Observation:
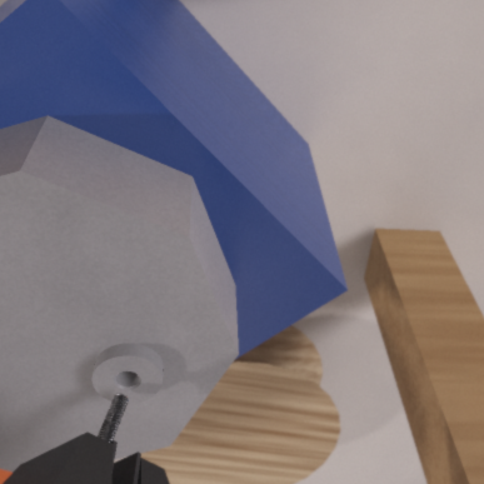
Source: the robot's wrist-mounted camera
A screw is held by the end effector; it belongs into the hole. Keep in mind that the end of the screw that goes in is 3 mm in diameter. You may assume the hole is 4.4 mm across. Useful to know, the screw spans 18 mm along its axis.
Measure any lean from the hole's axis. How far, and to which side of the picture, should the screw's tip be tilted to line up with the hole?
14° to the left
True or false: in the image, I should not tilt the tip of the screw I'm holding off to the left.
False
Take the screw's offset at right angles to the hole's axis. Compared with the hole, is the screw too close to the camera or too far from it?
Too far
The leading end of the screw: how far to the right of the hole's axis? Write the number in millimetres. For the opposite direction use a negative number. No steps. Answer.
-1
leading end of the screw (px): (121, 397)
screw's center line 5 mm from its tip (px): (111, 424)
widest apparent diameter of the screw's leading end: 16 px
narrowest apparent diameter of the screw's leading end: 9 px
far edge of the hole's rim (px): (126, 388)
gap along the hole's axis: 2 mm
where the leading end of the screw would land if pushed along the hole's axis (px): (123, 388)
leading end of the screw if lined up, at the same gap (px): (126, 390)
